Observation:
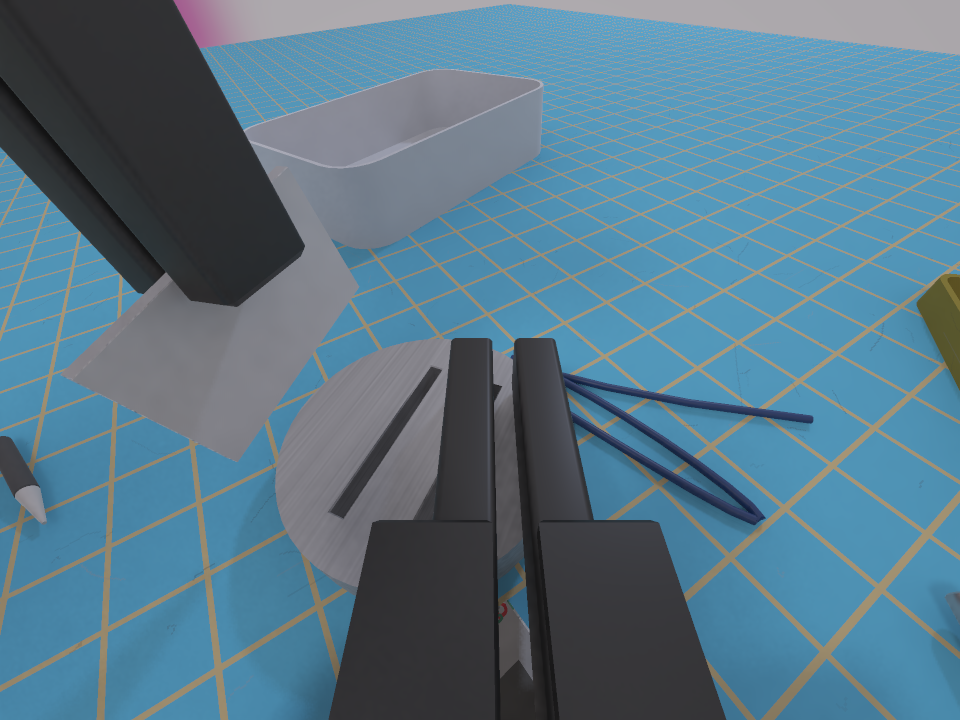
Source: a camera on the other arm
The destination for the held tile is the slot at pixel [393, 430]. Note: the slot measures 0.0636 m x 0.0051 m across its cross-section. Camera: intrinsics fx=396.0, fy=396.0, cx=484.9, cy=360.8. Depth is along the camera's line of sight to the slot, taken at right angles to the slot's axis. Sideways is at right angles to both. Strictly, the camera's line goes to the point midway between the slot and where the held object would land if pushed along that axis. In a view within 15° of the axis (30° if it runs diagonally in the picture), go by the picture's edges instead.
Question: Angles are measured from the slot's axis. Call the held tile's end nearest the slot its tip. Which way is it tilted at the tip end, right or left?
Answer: right

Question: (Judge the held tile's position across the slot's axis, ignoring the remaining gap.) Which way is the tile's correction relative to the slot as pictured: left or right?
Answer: Right

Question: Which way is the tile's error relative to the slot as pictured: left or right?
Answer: Left

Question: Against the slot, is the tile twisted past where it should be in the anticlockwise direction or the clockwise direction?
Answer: anticlockwise

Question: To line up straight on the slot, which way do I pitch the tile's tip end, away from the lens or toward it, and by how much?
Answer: Toward the lens, 5°

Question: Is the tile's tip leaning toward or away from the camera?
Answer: It's leaning away from the camera.

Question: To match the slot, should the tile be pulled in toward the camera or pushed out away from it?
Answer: Pulled in
